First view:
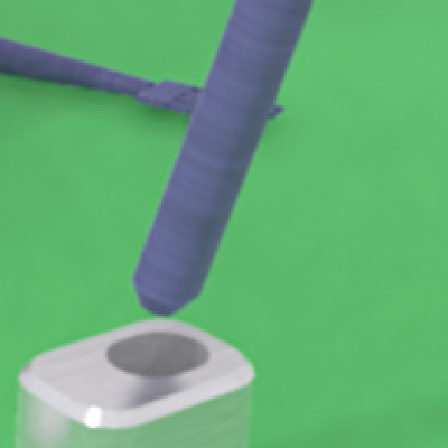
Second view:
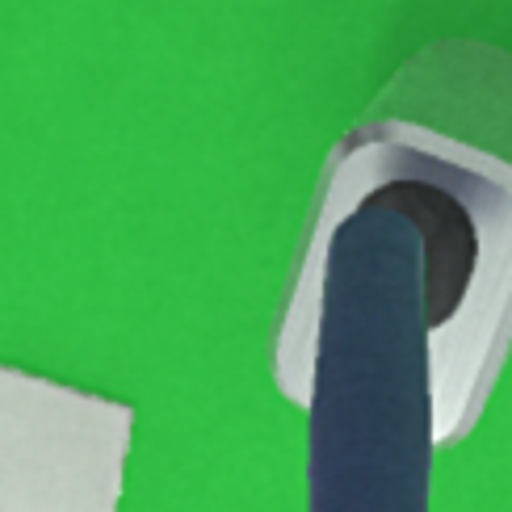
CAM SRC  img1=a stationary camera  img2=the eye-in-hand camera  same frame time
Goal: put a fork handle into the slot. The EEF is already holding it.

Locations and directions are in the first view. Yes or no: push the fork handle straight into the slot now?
No. Tilt the fork handle's back end 15° left, pivoting on its leading end. Roll it 17° clockwise, as seen from its back end. Shift the fork handle 2.9 mm towards the camera. Then slide it straight in.

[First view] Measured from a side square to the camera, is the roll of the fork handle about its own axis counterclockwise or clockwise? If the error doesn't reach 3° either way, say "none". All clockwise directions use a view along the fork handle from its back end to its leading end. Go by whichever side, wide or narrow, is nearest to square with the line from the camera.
Clockwise
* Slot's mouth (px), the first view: [157, 354]
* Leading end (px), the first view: [159, 305]
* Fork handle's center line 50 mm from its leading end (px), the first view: [257, 47]
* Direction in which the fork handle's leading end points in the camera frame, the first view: [-0.29, 0.91, 0.31]
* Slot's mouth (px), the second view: [407, 258]
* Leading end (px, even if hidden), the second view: [375, 262]
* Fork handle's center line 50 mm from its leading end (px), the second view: [370, 417]
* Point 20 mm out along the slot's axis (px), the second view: [361, 325]
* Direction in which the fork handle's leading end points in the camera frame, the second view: [0.02, -0.35, 0.94]
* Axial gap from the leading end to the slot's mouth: 7.9 mm
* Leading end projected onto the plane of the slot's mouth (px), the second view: [393, 237]
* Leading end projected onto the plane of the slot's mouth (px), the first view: [156, 346]
